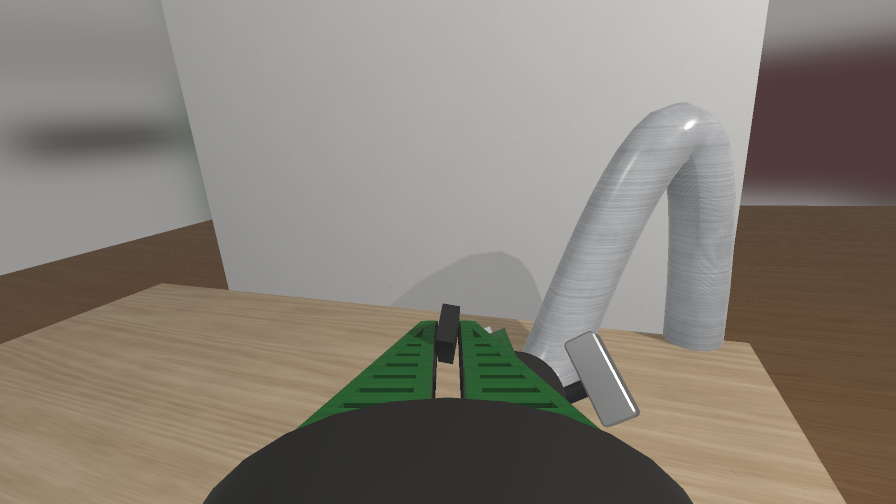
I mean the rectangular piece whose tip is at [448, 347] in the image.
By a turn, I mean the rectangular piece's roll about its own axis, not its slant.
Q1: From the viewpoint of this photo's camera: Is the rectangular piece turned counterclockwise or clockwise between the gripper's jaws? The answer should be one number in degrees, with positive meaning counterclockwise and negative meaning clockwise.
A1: -10

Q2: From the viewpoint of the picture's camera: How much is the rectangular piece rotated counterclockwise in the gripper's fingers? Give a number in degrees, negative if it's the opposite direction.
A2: -10

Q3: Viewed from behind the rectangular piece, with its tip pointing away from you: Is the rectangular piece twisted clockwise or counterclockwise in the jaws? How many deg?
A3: Clockwise, 10 degrees
